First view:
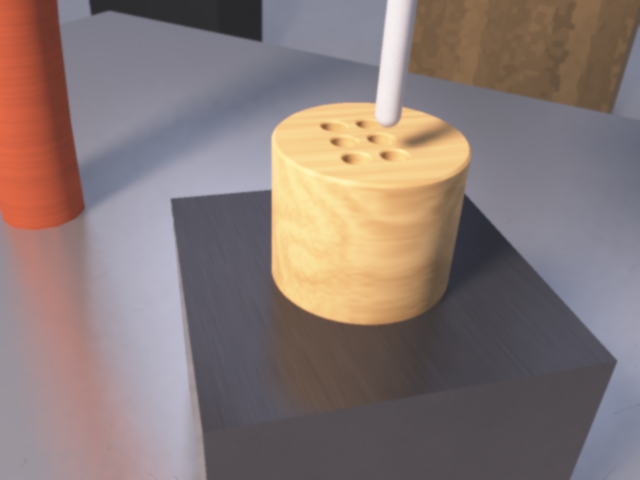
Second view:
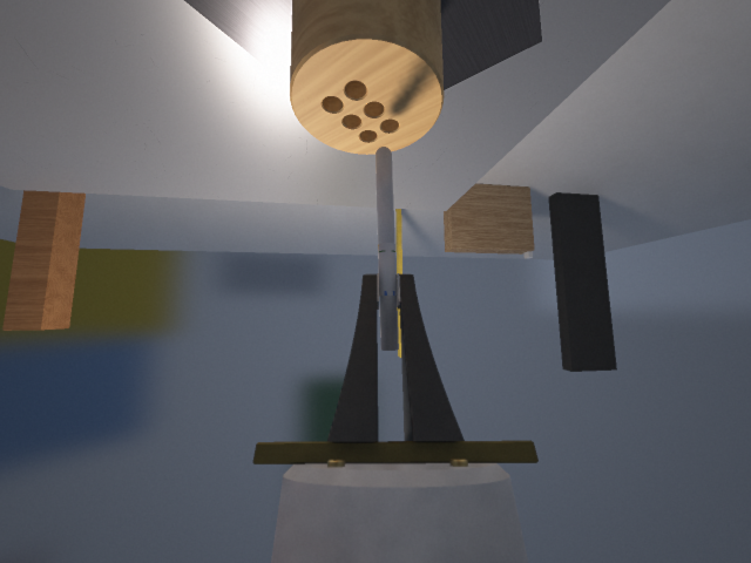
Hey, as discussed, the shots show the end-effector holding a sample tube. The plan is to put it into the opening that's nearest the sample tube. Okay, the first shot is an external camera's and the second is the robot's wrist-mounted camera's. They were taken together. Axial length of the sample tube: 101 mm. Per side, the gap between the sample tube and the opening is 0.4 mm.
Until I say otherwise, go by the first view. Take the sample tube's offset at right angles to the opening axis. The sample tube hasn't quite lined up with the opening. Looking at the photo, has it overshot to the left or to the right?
It has overshot to the left.
